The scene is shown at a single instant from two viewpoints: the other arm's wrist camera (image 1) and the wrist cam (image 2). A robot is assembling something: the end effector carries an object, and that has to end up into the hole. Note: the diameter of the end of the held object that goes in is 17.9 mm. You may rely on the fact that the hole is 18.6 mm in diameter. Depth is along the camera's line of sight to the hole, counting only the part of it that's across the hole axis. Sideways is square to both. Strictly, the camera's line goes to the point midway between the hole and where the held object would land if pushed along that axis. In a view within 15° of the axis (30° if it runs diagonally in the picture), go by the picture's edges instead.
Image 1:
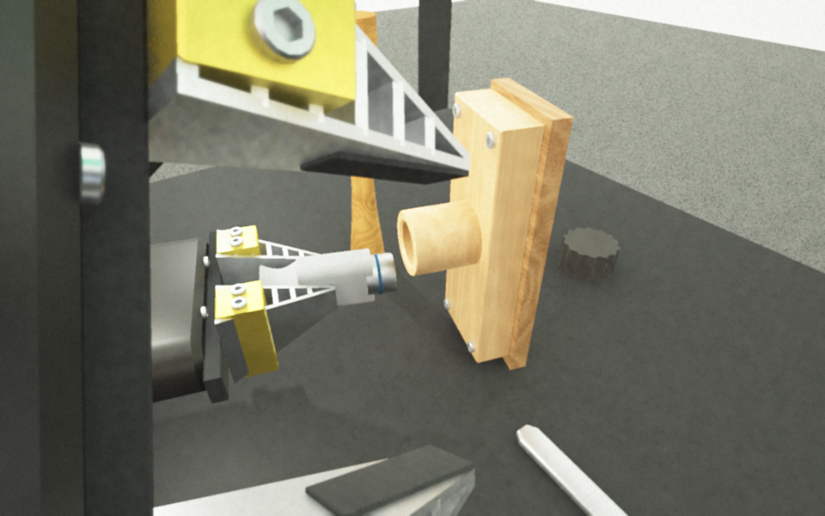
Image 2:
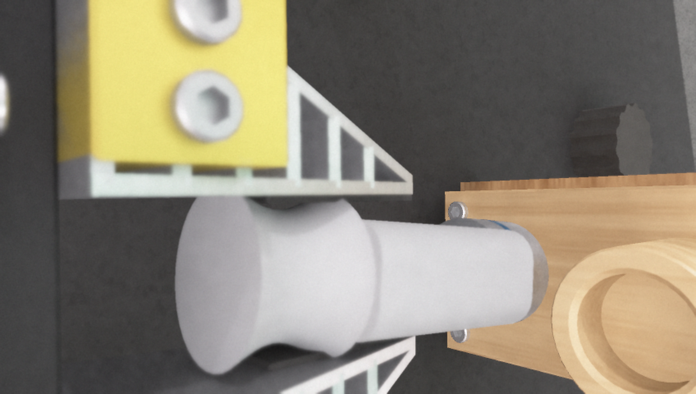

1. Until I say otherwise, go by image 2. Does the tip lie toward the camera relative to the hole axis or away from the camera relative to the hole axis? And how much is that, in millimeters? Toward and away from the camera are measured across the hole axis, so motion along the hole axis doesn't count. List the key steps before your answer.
Image 2: tip at x=504, y=271, hole at x=631, y=335
Image 1: tip at x=393, y=272, hole at x=406, y=243
Let g be the gap along the axis, d the offset away from image 2's camera, and s the offset downward in image 2
s ≈ -14.8 mm
In image 2 it looks 13.3 mm out along the axis: 0.44 g + 0.89 d + 0.16 s = 13.3
In image 1 it looks 8.1 mm out along the axis: 0.97 g + 0.06 d - 0.23 s = 8.1
Solving: g = 3.9 mm, d = 15.7 mm
So: away, 15.7 mm
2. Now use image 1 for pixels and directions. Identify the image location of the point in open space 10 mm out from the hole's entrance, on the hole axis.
x=382, y=247
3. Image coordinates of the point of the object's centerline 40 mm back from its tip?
x=302, y=284
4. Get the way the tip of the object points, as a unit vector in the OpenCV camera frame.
[0.98, -0.13, 0.17]
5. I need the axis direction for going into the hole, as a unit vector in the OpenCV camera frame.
[0.95, -0.18, 0.24]
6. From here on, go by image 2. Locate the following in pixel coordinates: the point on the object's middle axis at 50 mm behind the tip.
x=260, y=275
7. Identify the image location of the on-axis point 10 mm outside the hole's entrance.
x=601, y=347
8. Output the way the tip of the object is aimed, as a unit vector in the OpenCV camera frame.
[0.77, 0.08, 0.64]
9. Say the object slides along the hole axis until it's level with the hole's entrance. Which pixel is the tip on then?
x=517, y=269
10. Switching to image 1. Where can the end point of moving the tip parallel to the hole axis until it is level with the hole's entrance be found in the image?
x=401, y=270
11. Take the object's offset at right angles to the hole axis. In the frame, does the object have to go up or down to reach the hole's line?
It has to go up in the frame.
